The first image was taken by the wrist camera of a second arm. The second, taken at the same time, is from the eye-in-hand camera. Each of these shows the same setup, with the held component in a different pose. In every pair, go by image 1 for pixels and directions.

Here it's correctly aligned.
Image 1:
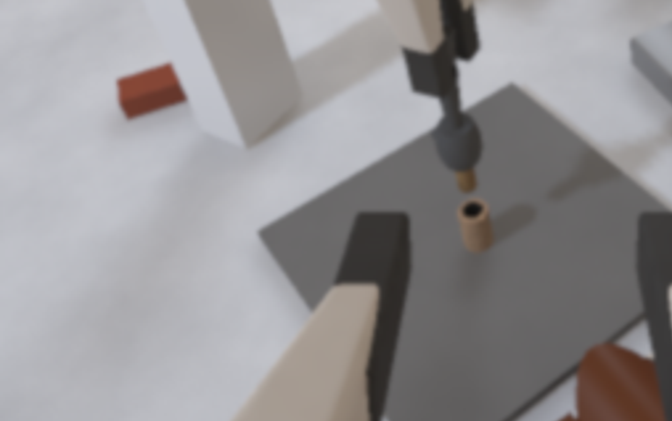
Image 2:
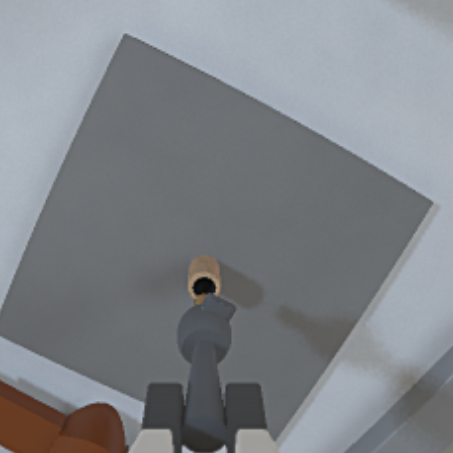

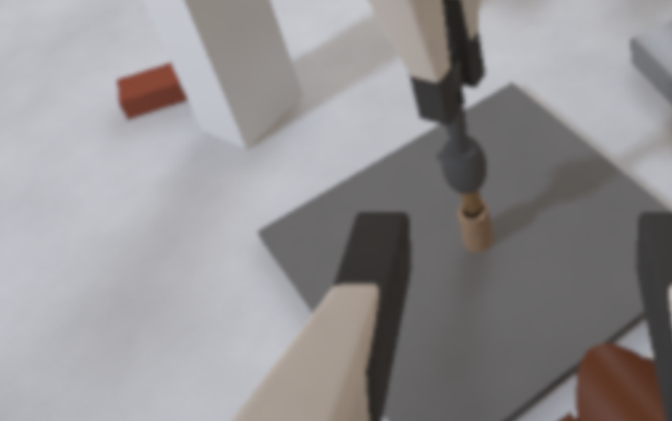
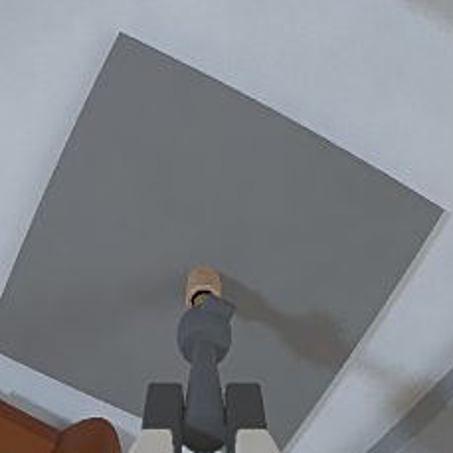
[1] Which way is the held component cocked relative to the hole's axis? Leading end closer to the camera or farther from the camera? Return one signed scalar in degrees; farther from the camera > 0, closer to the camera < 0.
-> 0

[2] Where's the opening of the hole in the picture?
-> [472, 209]

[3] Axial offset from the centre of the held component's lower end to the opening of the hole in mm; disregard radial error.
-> 1.3 mm

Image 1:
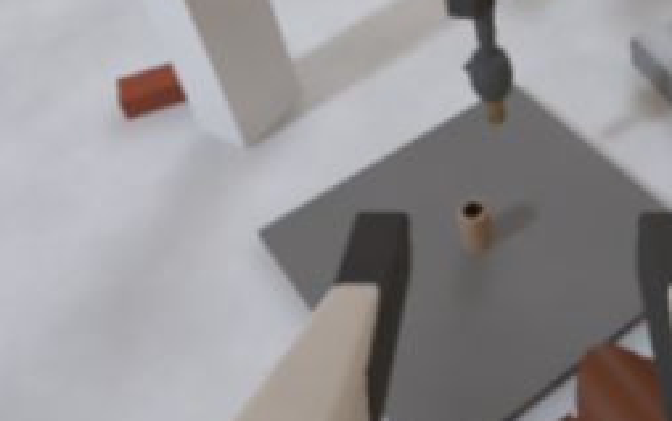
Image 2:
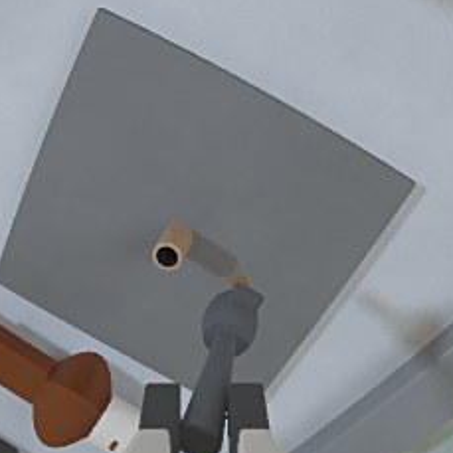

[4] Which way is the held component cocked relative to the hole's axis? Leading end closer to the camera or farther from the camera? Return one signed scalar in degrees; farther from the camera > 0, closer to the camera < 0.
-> 0

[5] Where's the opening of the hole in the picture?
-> [472, 209]

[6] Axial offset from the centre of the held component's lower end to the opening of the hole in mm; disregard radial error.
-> 16.7 mm

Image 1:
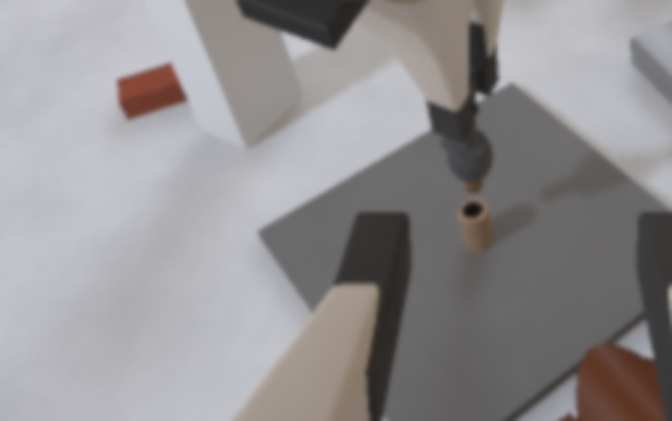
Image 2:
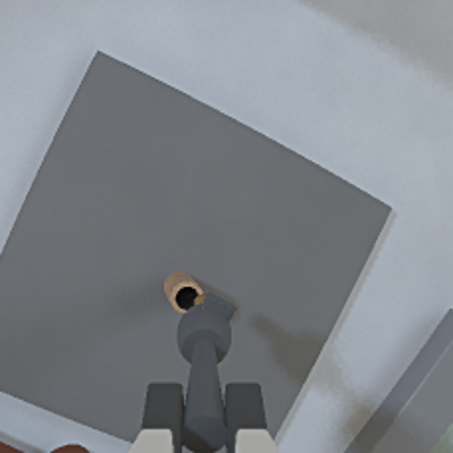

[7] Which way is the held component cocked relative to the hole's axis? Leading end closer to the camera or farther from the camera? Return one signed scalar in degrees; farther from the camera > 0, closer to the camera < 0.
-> 15

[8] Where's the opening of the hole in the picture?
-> [472, 209]

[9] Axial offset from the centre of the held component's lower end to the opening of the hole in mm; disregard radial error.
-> 7.7 mm

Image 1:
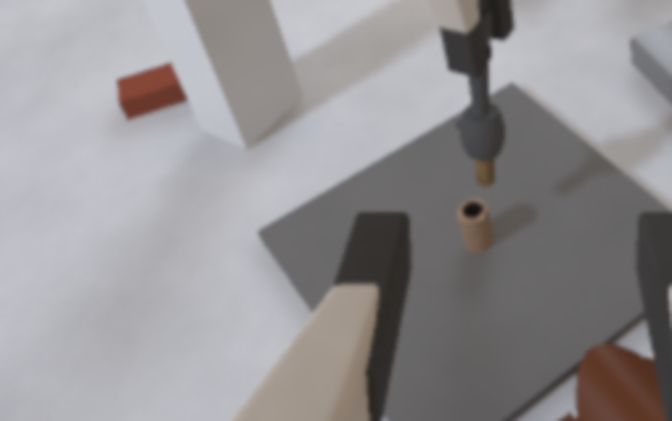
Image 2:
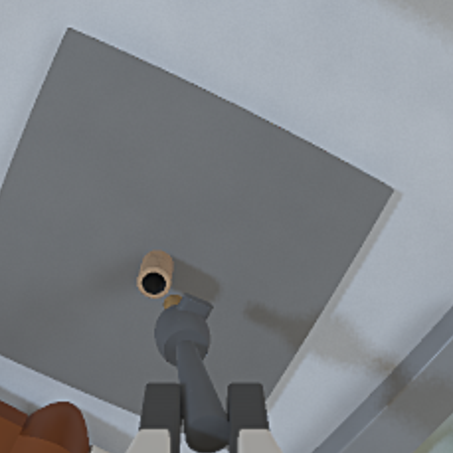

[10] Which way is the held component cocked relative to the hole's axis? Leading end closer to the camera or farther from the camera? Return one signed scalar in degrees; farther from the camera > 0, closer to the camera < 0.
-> -7

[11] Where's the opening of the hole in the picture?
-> [472, 209]

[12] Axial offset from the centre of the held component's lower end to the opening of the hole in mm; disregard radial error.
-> 8.3 mm
